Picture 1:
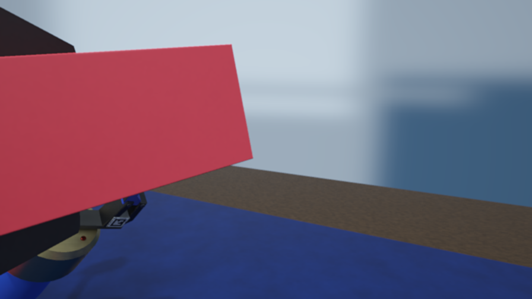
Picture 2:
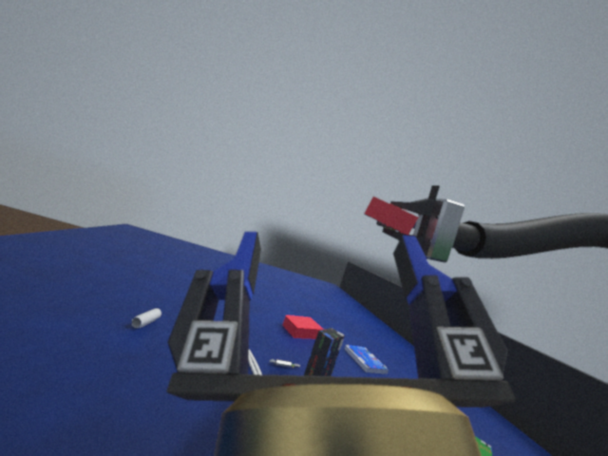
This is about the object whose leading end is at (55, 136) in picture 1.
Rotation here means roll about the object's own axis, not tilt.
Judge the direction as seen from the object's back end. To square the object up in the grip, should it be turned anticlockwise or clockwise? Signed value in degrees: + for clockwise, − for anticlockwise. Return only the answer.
12
